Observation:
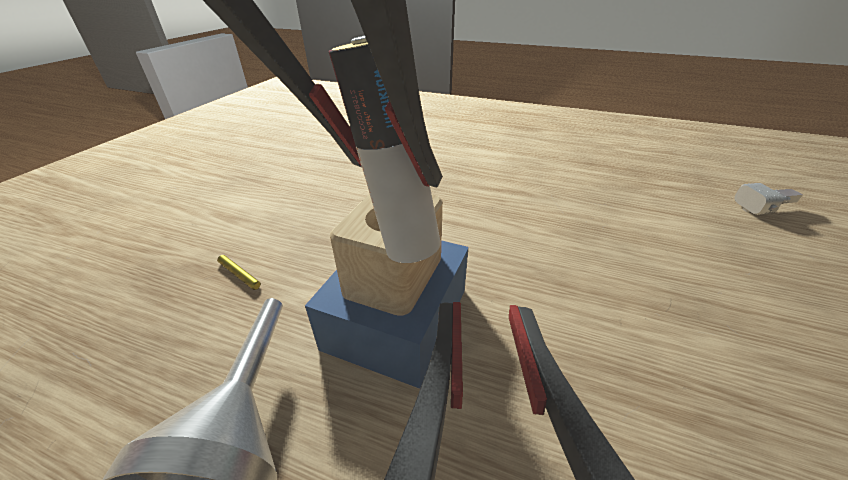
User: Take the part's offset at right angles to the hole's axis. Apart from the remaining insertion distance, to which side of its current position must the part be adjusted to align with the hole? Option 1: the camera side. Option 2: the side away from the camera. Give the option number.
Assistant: 2

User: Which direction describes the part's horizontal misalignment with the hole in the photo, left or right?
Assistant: Right

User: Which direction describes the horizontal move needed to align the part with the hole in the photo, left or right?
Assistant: Left

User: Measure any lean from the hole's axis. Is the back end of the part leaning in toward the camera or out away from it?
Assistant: away

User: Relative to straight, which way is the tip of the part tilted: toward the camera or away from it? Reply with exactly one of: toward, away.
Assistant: toward

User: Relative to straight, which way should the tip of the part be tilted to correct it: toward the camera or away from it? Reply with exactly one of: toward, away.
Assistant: away

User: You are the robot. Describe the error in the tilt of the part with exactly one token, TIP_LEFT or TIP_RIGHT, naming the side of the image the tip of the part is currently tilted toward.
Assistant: TIP_RIGHT

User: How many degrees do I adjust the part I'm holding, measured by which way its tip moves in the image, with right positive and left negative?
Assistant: -10°

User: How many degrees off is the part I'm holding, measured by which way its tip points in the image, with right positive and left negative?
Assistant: 10°
